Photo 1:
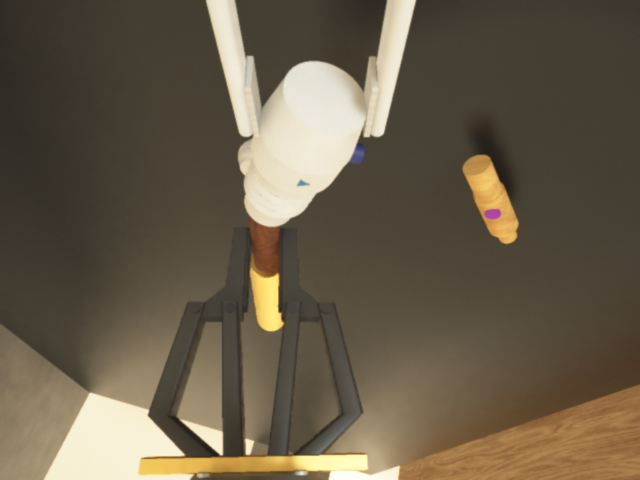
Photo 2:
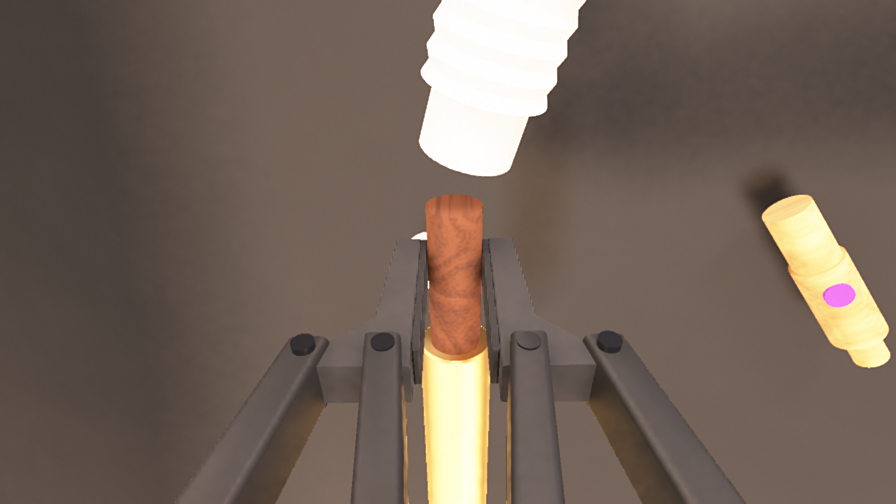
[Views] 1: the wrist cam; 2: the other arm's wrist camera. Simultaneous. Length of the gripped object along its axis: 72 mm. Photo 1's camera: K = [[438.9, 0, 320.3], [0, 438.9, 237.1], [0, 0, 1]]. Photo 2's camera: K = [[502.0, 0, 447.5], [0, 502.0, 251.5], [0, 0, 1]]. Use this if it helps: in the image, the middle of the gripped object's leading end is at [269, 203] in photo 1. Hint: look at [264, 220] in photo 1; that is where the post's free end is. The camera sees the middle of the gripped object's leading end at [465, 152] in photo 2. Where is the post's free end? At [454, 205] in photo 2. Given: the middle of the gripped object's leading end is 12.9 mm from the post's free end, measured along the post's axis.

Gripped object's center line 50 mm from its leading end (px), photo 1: [304, 139]
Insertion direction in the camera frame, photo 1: [-0.07, 0.50, 0.86]
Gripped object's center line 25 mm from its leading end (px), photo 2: [498, 41]
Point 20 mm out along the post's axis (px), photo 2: [453, 122]
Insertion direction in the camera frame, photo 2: [0.02, 0.88, 0.48]
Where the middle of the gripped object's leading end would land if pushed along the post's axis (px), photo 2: [465, 204]
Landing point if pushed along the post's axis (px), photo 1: [270, 219]
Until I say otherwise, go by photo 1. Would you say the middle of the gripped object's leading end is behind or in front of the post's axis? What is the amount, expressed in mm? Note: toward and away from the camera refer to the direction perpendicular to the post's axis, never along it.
0 mm
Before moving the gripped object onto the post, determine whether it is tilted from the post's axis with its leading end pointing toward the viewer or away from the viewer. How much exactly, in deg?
Away, 9°
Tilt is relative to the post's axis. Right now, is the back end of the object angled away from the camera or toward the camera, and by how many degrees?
Toward the camera, 9 degrees
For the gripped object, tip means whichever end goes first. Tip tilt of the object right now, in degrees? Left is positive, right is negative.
+15°
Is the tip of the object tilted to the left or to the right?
The tip is tilted to the left.
